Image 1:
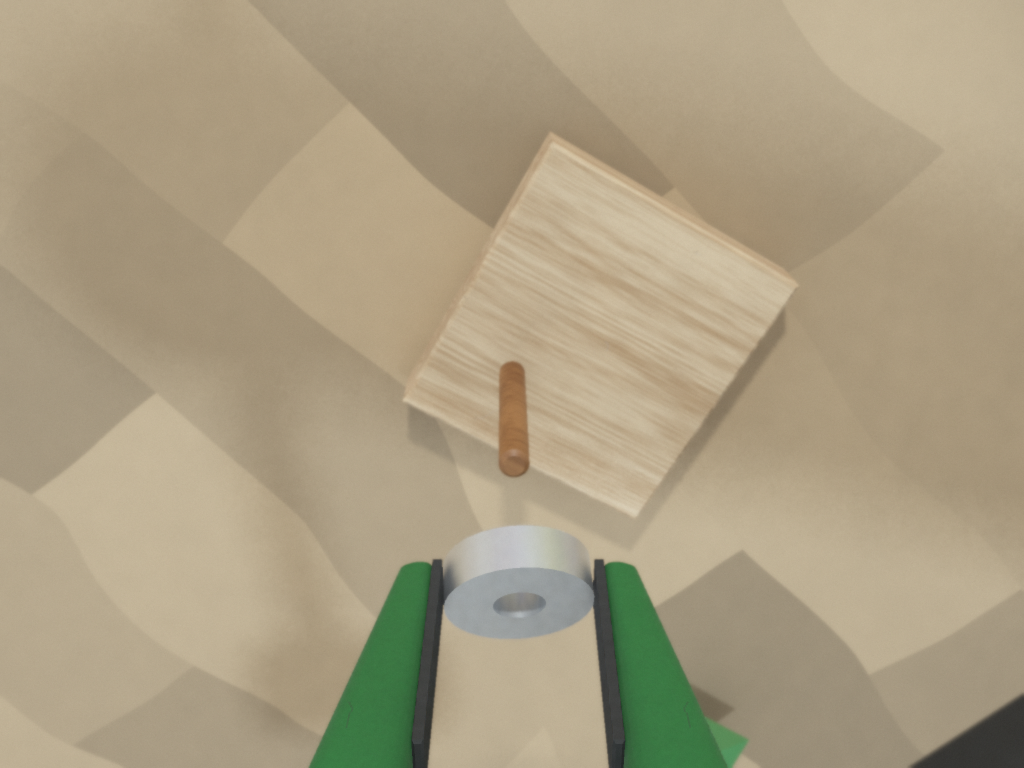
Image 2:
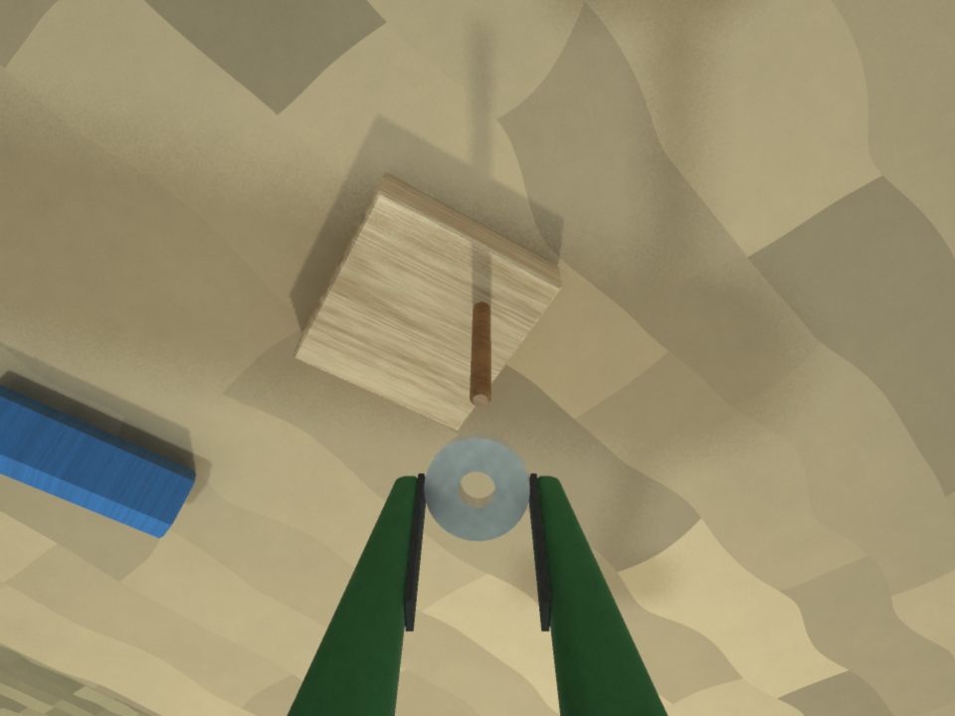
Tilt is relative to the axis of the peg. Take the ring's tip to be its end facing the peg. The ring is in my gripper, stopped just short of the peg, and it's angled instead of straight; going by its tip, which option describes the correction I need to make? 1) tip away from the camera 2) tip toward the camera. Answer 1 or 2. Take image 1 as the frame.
1
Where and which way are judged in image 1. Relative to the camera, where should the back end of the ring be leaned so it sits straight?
Toward the camera
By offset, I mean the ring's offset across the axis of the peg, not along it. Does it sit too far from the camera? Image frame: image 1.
Yes.
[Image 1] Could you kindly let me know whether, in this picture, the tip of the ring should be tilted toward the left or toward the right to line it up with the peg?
The tip should be tilted toward the right.
